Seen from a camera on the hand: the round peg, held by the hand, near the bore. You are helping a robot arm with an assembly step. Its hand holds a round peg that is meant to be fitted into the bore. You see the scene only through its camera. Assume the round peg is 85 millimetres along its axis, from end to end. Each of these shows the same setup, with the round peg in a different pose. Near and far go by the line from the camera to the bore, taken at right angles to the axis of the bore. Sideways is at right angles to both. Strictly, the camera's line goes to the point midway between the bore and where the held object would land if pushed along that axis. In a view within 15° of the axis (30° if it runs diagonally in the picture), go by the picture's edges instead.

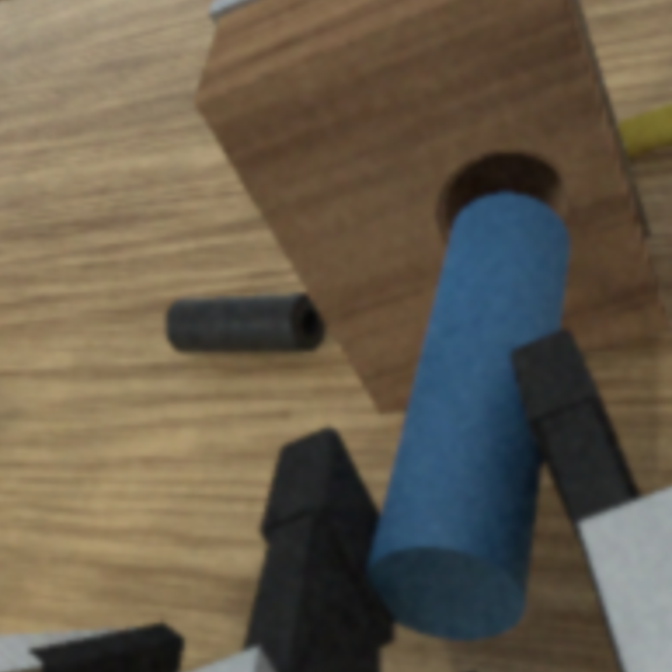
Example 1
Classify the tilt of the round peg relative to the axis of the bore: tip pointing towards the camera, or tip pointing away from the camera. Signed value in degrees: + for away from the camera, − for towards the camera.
-2

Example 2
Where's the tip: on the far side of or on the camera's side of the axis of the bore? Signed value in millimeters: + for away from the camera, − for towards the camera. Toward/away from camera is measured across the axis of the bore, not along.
0

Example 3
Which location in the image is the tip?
(509, 243)

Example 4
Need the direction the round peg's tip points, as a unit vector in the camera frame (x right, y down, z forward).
[0.18, -0.72, 0.67]

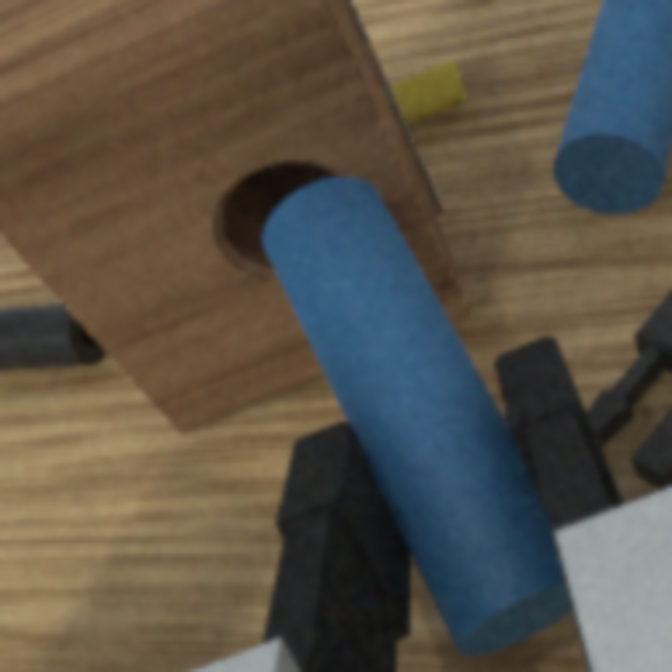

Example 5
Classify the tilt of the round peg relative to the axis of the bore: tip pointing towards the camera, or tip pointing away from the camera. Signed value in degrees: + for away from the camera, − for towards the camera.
-12

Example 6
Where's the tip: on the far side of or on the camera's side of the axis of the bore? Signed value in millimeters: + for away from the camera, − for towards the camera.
-2

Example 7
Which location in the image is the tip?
(322, 223)

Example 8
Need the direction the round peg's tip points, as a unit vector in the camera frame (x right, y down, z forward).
[-0.41, -0.80, 0.44]

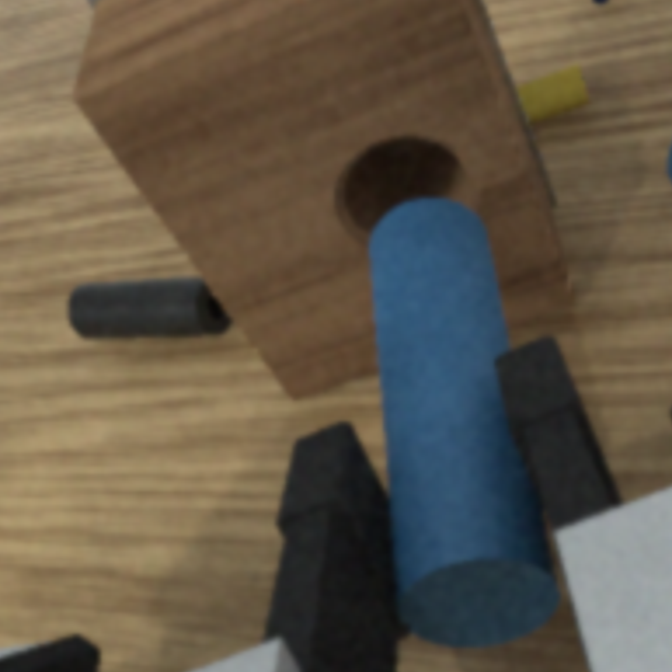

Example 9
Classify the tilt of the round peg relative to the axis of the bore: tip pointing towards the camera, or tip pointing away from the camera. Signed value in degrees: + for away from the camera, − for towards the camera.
0

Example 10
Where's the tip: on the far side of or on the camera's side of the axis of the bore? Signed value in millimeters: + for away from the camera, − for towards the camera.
6

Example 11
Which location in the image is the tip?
(428, 247)

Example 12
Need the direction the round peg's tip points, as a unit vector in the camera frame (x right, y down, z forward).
[-0.07, -0.73, 0.68]

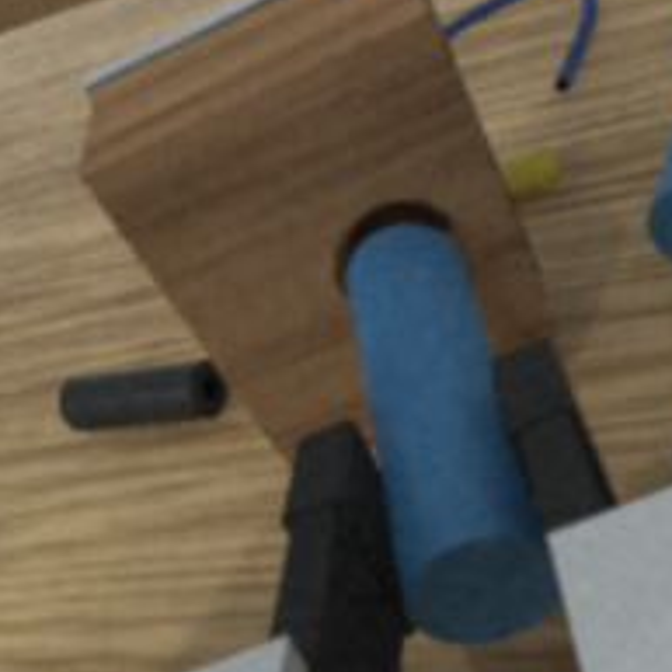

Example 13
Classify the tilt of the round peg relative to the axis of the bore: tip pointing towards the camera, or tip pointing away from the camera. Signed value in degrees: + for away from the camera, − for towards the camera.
0

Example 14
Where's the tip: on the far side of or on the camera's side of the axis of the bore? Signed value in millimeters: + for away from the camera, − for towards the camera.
0

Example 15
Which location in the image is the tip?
(405, 275)

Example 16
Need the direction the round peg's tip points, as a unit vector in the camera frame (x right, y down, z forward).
[-0.14, -0.65, 0.75]

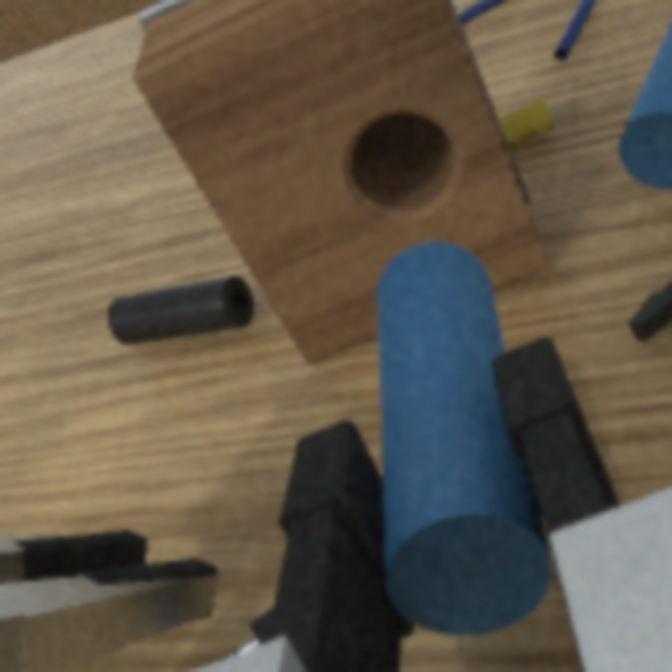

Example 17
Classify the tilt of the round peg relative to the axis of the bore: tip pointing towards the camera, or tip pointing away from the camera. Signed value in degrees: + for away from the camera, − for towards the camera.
4

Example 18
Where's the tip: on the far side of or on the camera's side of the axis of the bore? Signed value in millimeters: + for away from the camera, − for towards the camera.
4

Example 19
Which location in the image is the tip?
(434, 294)

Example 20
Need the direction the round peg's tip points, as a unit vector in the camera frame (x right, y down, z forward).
[-0.04, -0.58, 0.82]

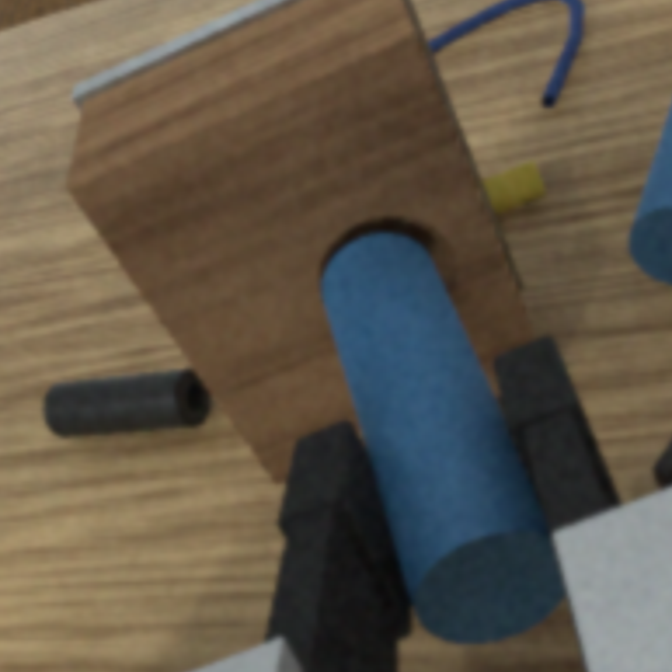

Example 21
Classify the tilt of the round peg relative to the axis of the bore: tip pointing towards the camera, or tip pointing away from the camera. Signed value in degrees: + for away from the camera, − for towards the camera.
1

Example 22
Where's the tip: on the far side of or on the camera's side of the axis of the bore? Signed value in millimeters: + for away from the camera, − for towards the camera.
-3

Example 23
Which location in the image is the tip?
(379, 285)

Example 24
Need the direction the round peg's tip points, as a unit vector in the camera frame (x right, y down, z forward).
[-0.21, -0.62, 0.75]

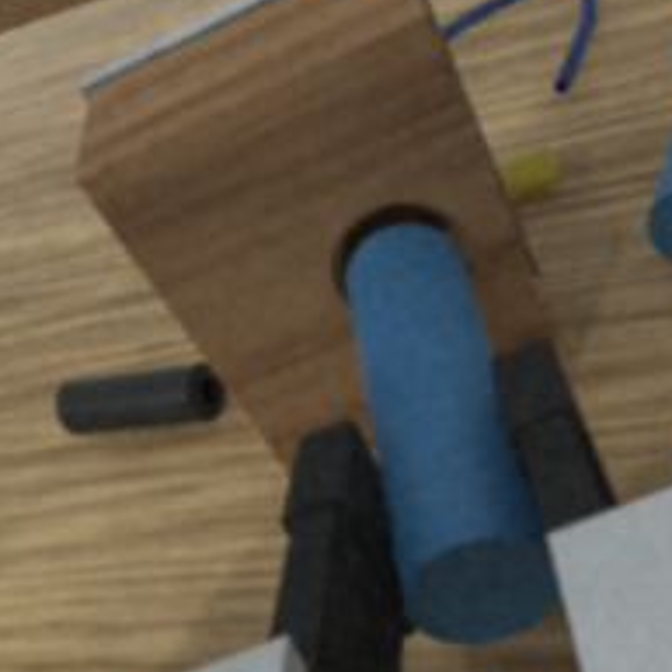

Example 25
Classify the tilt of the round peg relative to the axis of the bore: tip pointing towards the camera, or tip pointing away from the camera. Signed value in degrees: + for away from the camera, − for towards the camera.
0

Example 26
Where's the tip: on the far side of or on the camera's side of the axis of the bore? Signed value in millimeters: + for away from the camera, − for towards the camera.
0

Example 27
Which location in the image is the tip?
(405, 275)

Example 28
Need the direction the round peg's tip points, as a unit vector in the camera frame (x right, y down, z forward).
[-0.14, -0.65, 0.75]

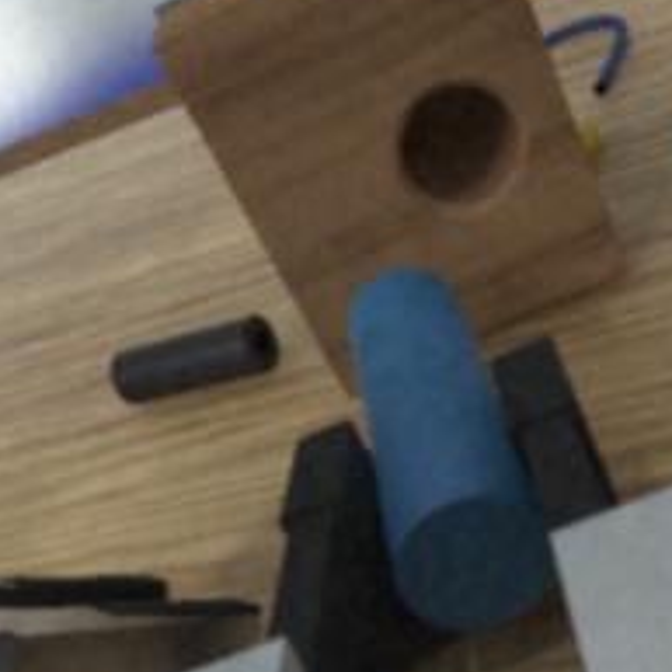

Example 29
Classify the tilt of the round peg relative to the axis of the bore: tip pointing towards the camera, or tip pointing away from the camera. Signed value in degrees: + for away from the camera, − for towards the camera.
0

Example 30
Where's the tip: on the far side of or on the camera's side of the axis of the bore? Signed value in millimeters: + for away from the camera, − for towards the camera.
23

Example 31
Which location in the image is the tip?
(404, 320)

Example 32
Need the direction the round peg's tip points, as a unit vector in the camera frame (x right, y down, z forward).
[-0.12, -0.49, 0.86]
